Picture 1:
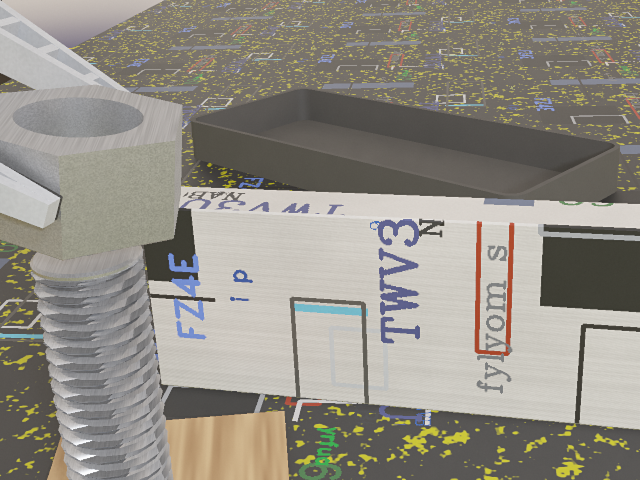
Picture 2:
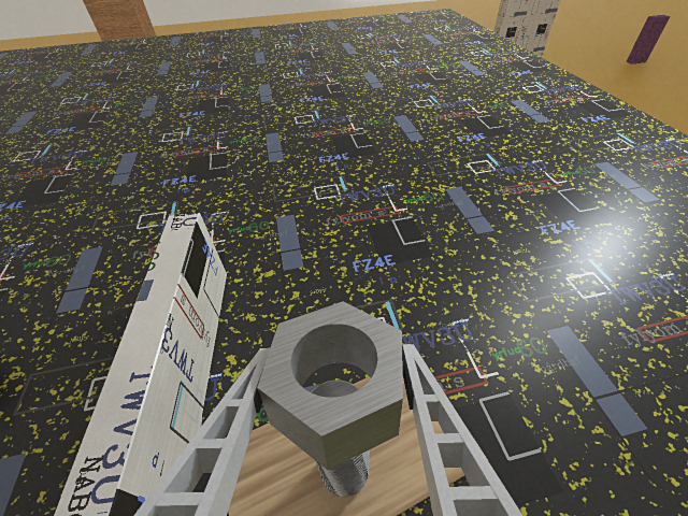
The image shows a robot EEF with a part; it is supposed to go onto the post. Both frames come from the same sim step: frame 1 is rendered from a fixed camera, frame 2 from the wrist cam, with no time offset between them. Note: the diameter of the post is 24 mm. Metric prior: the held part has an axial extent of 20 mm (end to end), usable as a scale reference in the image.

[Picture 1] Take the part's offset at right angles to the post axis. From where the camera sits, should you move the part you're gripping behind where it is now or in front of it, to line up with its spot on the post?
Behind
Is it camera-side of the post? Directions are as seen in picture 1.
Yes.
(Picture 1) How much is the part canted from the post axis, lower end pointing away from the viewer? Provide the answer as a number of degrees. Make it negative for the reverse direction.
5
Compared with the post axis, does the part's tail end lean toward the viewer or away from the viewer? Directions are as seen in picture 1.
toward
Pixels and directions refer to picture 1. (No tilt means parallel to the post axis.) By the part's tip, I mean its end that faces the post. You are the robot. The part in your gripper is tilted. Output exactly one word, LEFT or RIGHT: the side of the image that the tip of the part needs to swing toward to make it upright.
RIGHT
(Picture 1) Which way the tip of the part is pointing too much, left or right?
It points too much to the left.
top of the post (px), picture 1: (86, 252)
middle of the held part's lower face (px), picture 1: (82, 212)
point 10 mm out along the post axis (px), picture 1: (79, 207)
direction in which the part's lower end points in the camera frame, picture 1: [-0.08, 0.90, 0.42]
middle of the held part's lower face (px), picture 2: (338, 395)
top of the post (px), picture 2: (335, 411)
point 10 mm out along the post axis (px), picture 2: (333, 400)
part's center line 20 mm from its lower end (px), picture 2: (334, 357)
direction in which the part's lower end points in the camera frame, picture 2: [0.03, 0.78, 0.63]
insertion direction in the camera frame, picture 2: [0.03, 0.69, 0.73]
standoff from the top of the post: 0.96 cm
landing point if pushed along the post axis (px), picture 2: (339, 406)
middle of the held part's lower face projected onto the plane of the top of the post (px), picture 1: (88, 255)
